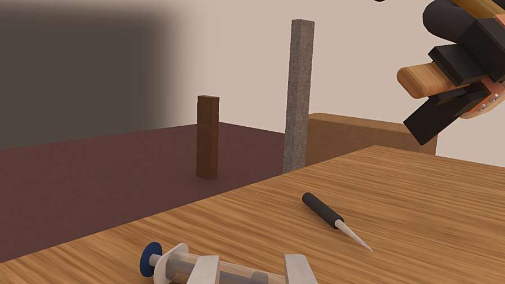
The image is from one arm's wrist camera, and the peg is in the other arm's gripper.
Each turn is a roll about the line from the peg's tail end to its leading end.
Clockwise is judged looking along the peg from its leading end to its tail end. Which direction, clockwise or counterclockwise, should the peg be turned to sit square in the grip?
Clockwise

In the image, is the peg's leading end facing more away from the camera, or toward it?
Toward
